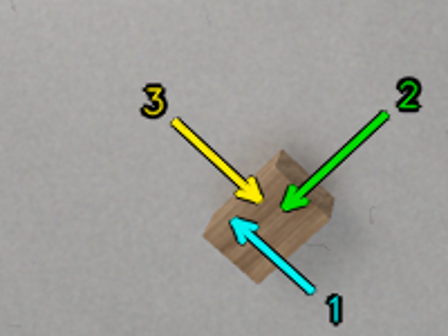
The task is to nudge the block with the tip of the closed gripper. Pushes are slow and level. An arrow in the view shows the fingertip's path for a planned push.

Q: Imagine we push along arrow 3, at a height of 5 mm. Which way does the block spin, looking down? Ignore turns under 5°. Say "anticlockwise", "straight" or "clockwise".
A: straight
